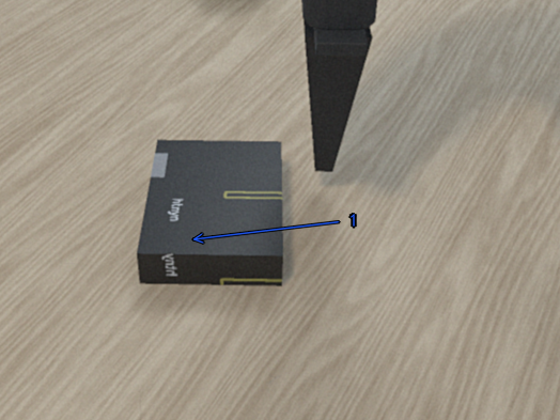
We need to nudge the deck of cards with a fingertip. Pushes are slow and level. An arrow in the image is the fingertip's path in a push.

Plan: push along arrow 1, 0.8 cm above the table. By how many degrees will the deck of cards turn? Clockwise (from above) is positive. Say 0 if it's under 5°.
32
